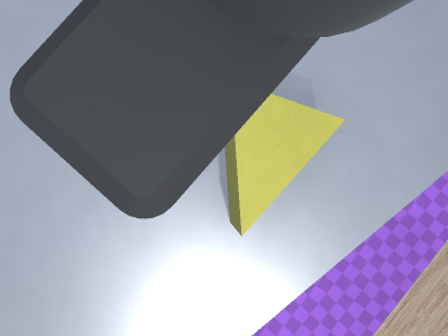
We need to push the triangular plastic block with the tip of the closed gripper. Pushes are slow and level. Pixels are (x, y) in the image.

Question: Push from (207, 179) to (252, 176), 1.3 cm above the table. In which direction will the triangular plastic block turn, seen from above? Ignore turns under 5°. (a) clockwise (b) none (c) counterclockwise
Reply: c
